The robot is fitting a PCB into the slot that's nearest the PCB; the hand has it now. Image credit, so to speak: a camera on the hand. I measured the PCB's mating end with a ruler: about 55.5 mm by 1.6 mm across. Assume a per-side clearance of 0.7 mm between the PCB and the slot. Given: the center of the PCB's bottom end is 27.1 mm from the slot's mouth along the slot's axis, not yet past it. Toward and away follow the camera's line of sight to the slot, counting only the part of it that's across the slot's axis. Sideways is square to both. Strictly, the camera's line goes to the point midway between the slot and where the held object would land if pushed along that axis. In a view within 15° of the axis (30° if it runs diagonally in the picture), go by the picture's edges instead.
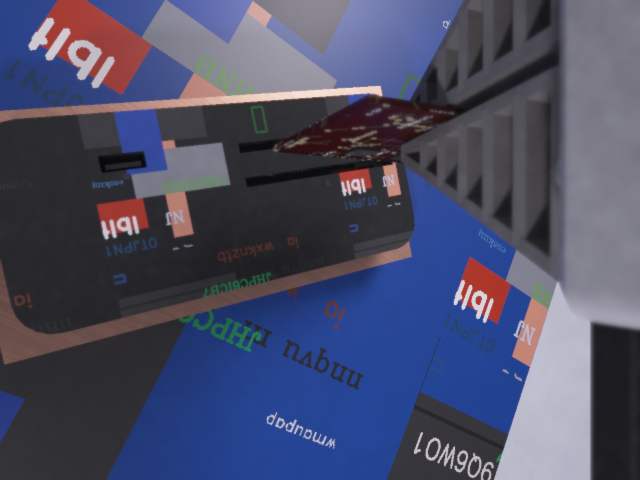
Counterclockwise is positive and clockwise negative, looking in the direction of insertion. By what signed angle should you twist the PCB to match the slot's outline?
+11.7°

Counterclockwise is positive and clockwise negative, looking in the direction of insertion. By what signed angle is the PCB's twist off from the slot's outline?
-11.7°

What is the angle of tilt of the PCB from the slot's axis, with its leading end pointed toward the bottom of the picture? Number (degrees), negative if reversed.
-1.2

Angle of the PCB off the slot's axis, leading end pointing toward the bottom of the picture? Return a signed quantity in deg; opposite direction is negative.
-1.2

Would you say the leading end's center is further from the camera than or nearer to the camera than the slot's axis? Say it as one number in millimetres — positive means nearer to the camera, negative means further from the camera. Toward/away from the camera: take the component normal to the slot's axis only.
1

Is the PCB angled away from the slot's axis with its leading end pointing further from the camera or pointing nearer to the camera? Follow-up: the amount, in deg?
1.9° further

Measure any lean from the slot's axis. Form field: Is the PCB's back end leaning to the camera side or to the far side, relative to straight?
The back end leans 1.9° to the camera side.
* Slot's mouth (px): [324, 170]
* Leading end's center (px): [363, 157]
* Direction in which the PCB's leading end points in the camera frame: [-0.42, 0.00, 0.91]
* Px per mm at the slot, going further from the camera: 2.6
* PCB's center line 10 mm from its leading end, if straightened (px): [382, 150]
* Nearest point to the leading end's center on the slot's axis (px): [366, 155]
